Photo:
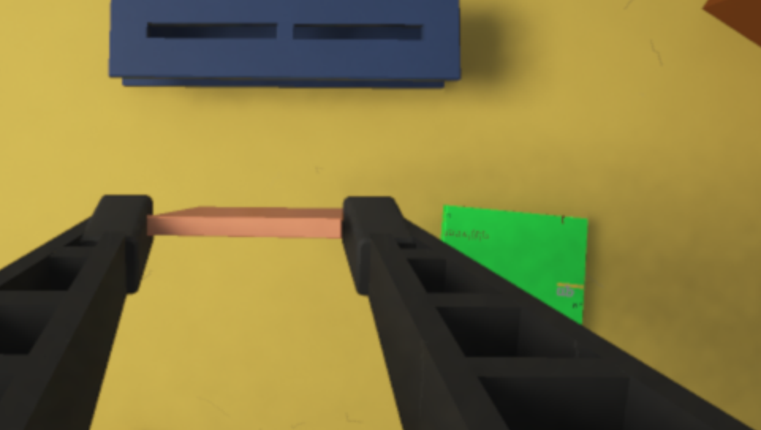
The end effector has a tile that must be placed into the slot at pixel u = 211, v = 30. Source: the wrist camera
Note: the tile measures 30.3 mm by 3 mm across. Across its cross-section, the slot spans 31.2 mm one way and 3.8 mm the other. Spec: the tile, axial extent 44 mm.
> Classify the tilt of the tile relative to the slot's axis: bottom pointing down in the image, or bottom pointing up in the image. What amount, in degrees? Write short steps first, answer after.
Bottom at [269, 214]
30 mm back along its center line: [252, 222]
If it were straight, that would be at [269, 223]
The difference has a component of 0.6 px up in the image
At about 5.88 px/mm, that's 0.6 / 5.88 = 0.1 mm
Its tail end leans asin(0.1 / 30) = 0° that way
Answer: 0°
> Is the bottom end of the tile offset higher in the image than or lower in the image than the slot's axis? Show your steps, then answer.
Bottom at [269, 214], slot at [211, 30]
Gap along the axis ≈ 17.4 mm
Pushed straight in, it lands at [270, 210]
Its miss has a component of 180.0 px down in the image
Scale that way ≈ 4.24 px/mm
Offset = 180.0 / 4.24 = 42.5 mm
Answer: Lower
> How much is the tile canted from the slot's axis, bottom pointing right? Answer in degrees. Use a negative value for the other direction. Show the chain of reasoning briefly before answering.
Bottom at [269, 214]
30 mm back along its center line: [252, 222]
If it were straight, that would be at [269, 223]
The difference has a component of 17.1 px left
At about 5.83 px/mm, that's 17.1 / 5.83 = 2.9 mm
Its tail end leans asin(2.9 / 30) = 6° that way, so its bottom points right
Answer: 6
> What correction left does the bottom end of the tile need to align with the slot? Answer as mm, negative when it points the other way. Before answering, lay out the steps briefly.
Bottom at [269, 214], slot at [211, 30]
Gap along the axis ≈ 17.4 mm
Pushed straight in, it lands at [270, 210]
Its miss has a component of 58.3 px right
Scale that way ≈ 4.25 px/mm
Offset = 58.3 / 4.25 = 13.7 mm
Answer: 13.7
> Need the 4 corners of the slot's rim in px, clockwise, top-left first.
[146, 22], [277, 23], [277, 39], [146, 38]
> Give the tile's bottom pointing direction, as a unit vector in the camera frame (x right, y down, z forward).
[0.12, 0.09, 0.99]
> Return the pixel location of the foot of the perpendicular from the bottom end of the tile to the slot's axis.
[205, 15]
